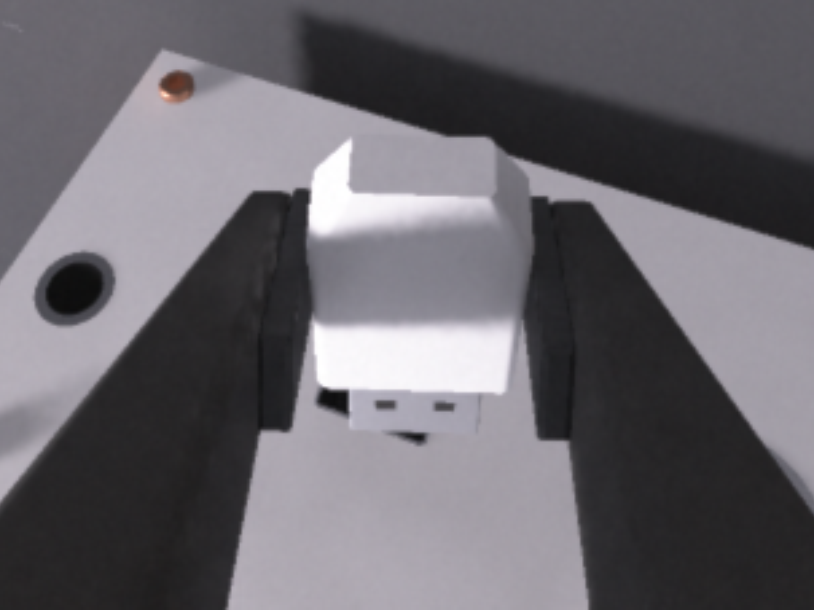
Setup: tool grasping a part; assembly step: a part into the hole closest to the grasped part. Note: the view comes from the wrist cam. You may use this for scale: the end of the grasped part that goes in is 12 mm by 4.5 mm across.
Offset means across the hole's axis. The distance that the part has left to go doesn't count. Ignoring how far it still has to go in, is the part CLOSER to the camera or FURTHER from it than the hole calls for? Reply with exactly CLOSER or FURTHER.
CLOSER
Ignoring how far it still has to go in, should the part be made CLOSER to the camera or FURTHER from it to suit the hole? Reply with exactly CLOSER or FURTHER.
FURTHER
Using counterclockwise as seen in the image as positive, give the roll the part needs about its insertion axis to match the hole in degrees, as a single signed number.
-18
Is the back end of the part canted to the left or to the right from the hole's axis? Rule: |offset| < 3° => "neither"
neither
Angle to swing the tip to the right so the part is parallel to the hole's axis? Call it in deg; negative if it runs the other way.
-1
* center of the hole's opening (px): (376, 401)
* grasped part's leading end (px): (414, 407)
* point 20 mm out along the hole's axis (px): (377, 305)
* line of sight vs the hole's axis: 24°
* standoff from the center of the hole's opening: 13.9 mm
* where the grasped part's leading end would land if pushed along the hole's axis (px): (411, 470)
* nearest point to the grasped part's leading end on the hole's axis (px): (377, 337)
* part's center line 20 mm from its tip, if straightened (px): (420, 298)
